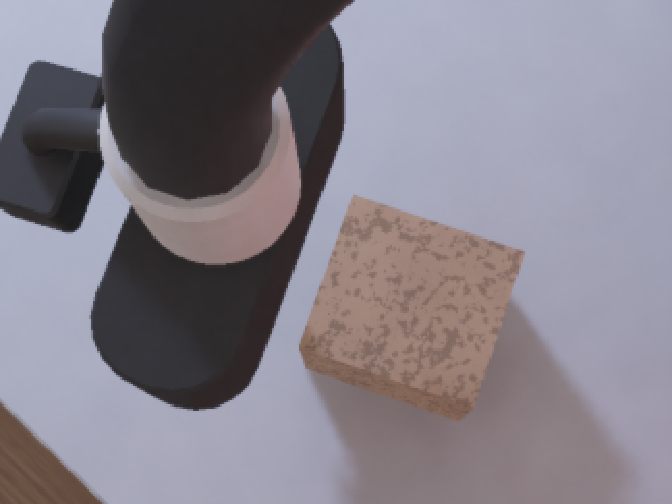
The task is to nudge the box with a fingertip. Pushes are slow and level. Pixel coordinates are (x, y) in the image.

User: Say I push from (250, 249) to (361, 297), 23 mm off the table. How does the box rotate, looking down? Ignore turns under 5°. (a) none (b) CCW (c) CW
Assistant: a
